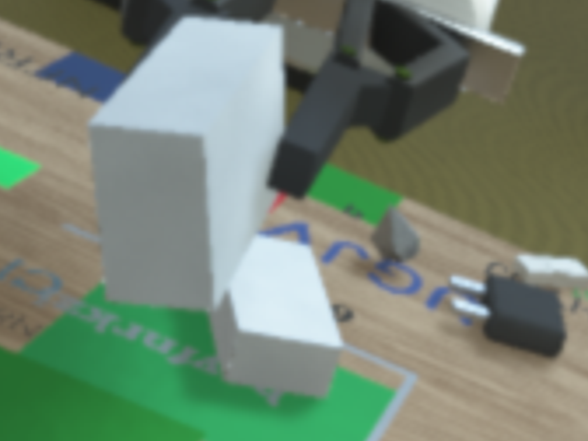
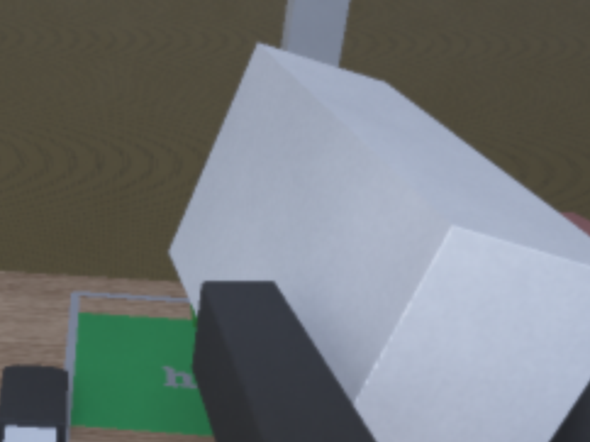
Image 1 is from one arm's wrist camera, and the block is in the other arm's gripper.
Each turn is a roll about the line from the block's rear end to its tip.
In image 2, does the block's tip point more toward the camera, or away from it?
away

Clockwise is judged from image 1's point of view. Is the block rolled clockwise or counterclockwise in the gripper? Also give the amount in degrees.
17 degrees counterclockwise

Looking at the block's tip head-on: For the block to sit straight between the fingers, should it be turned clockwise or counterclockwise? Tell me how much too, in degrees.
17 degrees clockwise

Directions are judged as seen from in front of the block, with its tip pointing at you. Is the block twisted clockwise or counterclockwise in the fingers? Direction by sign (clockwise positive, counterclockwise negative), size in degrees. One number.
-17
